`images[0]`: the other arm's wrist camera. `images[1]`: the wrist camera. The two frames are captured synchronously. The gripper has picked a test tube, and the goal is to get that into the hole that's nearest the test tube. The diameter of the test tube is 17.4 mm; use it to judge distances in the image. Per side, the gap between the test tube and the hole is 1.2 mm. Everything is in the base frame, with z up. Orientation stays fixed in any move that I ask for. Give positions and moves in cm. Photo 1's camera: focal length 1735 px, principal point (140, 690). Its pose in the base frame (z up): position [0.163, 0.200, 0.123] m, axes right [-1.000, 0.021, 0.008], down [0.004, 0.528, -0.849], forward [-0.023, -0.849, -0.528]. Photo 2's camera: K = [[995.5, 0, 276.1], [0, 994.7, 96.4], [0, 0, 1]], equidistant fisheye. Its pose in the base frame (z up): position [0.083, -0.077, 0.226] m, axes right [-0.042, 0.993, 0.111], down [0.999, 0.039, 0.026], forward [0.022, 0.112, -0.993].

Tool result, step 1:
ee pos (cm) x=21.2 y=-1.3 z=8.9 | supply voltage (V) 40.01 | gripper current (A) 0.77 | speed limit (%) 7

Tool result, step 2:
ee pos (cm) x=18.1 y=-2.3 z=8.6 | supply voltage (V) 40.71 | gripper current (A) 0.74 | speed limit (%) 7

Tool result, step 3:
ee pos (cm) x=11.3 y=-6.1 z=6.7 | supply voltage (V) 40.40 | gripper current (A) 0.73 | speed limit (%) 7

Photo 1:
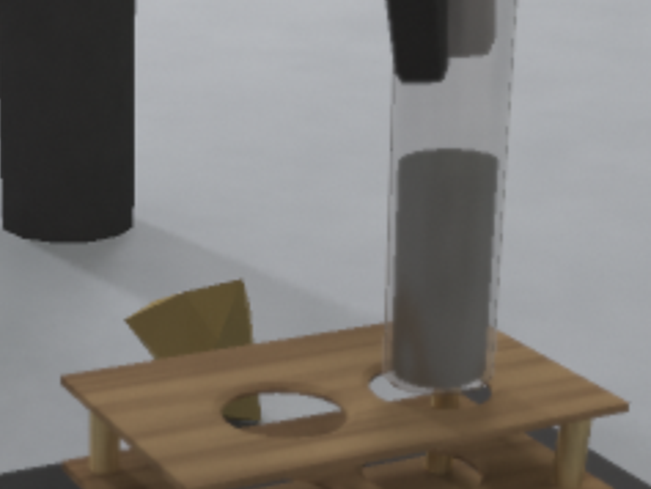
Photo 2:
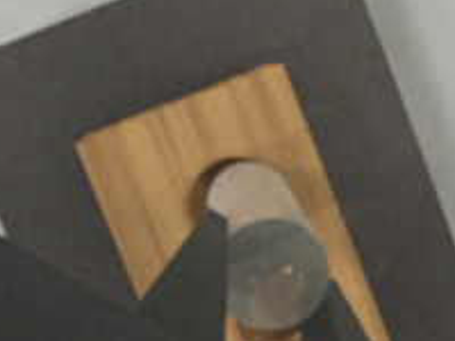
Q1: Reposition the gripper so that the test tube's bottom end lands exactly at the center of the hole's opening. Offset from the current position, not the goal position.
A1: x=0.1 y=-0.3 z=-0.2

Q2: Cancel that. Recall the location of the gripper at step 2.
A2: x=18.1 y=-2.3 z=8.6
